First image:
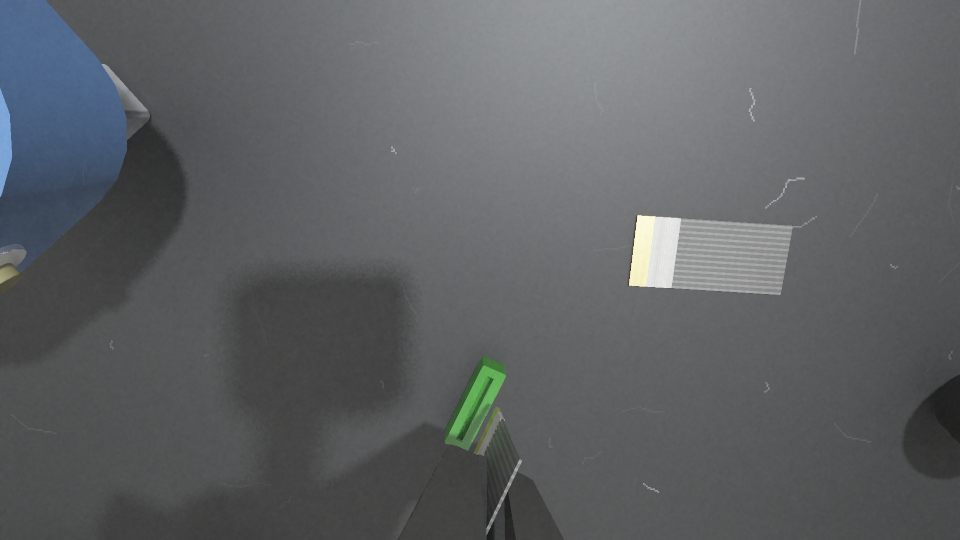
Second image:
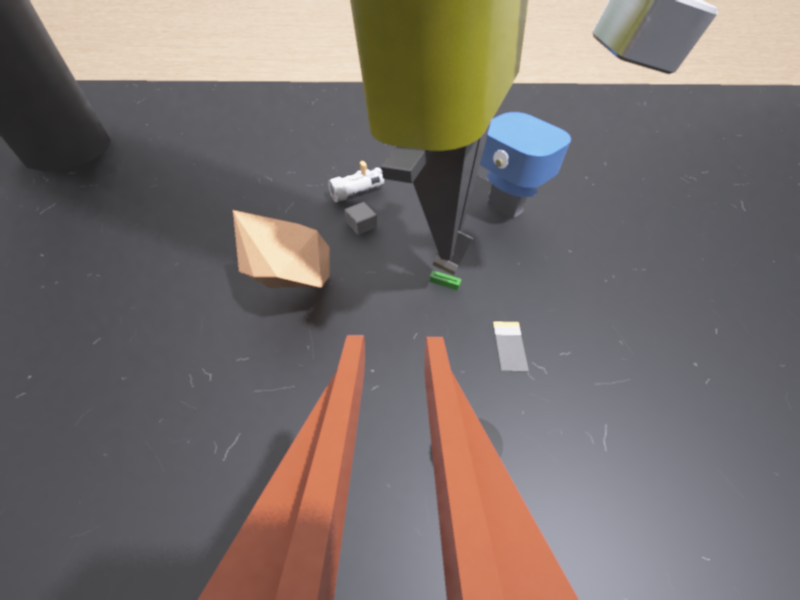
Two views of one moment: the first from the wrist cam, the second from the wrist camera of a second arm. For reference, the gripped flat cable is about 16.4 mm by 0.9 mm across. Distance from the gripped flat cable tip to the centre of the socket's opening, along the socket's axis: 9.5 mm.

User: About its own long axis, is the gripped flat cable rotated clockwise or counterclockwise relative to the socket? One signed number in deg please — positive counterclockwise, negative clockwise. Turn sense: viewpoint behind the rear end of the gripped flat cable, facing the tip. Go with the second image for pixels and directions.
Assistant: -1
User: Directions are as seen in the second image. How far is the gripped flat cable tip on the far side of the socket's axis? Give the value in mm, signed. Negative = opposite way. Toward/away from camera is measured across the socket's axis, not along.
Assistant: -2.0
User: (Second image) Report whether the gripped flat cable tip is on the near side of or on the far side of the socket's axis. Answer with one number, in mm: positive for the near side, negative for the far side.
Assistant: 2.0
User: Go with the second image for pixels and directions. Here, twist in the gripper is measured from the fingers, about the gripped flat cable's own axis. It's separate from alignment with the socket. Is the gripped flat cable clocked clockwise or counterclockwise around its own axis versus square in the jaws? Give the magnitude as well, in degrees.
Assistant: 0 deg
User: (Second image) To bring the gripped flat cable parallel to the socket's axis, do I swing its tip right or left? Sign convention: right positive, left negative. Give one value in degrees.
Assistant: 12
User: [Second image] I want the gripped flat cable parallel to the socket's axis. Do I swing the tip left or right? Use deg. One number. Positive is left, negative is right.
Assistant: -12
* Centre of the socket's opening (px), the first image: [475, 409]
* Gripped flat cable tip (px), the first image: [481, 441]
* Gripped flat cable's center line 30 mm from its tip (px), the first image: [495, 491]
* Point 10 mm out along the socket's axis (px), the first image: [475, 429]
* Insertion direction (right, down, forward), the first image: [-0.02, -0.22, 0.97]
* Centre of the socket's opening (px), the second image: [445, 277]
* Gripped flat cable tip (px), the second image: [443, 269]
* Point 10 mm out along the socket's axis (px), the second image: [447, 267]
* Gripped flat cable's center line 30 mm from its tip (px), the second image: [457, 239]
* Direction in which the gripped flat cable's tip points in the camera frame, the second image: [-0.22, 0.57, 0.79]
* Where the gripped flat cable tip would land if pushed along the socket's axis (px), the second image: [441, 279]
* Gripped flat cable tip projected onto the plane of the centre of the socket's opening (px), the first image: [480, 421]
